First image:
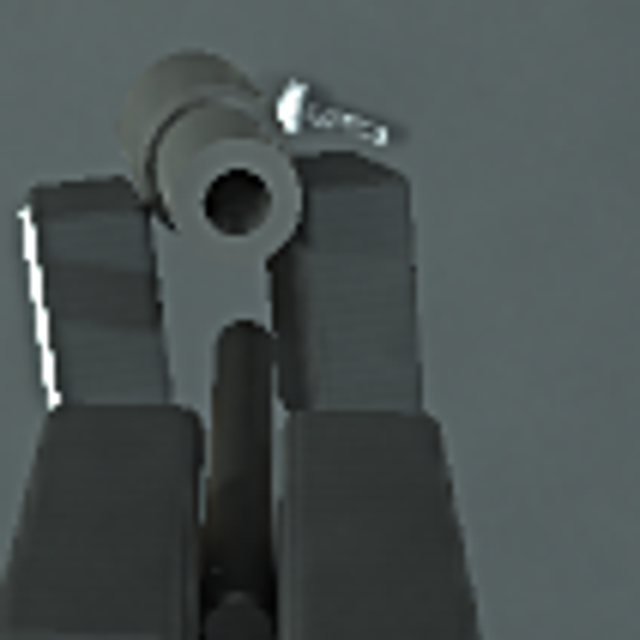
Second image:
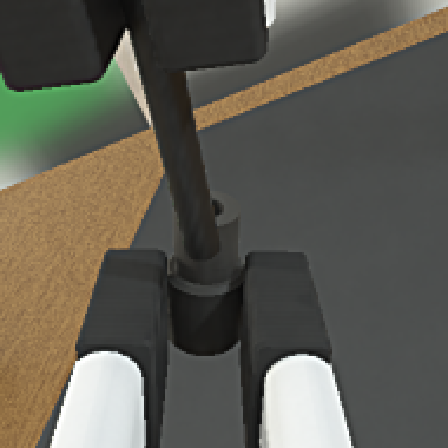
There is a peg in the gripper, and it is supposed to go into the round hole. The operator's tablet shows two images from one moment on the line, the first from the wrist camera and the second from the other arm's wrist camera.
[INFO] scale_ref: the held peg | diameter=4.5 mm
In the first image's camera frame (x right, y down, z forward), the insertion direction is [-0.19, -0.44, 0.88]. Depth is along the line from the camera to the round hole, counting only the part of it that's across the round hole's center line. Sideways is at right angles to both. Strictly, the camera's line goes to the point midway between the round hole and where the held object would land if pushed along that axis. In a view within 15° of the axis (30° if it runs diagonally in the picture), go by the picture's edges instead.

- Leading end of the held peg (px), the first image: [245, 345]
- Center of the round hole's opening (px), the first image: [237, 203]
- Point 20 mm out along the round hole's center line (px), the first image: [291, 296]
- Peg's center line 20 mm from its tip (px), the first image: [241, 482]
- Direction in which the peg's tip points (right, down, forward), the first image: [-0.01, -0.52, 0.86]
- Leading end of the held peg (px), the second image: [203, 250]
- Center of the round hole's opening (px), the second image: [206, 207]
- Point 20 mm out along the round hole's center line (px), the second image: [209, 63]
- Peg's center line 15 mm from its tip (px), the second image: [179, 146]
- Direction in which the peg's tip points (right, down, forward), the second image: [0.17, 0.72, 0.68]
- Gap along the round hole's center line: 0.5 mm
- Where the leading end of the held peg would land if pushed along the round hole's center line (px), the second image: [203, 254]
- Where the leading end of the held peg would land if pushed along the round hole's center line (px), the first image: [244, 343]

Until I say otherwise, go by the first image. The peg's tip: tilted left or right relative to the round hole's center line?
Right

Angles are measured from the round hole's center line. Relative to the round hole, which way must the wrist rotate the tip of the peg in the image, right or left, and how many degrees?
Left, 11 degrees

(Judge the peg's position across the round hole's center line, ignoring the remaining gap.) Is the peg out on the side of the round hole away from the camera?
Yes

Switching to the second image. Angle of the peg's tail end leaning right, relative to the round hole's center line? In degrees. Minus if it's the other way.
-11

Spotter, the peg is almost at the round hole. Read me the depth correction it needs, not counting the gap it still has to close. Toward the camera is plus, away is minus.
-10.7 mm
